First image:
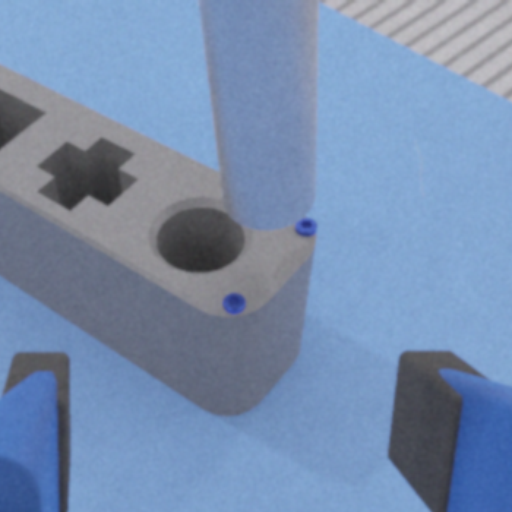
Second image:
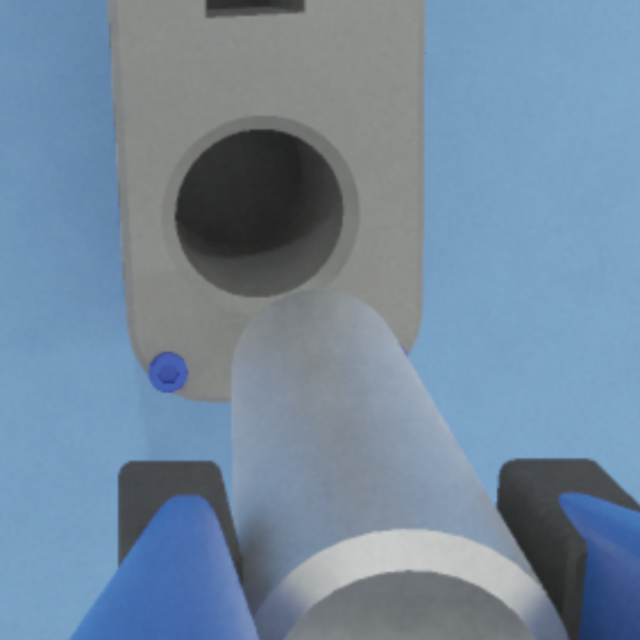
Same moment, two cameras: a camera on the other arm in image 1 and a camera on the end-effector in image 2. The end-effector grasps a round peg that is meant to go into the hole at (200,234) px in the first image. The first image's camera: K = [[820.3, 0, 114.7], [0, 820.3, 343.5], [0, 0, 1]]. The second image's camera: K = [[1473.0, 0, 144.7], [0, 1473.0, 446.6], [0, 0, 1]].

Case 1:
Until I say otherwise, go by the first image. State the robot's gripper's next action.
Tilt the round peg's rear end 5.0 degrees to the right and 2.1 degrees further from the camera, pivoting on its tip. Shift the round peg 17 mm to the left and 6 mm further from the camera. Then guide it straight in.
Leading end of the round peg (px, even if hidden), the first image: (269, 201)
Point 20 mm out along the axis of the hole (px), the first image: (198, 178)
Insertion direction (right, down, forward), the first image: [0.10, 0.58, 0.81]
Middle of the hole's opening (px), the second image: (260, 217)
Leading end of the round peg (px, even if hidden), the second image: (315, 370)
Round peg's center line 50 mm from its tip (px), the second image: (345, 477)
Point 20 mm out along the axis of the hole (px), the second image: (277, 241)
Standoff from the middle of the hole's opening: 18 mm
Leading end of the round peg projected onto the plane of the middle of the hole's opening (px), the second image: (297, 337)
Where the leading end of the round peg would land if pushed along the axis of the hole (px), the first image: (265, 252)
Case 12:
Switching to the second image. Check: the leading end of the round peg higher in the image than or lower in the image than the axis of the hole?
Lower
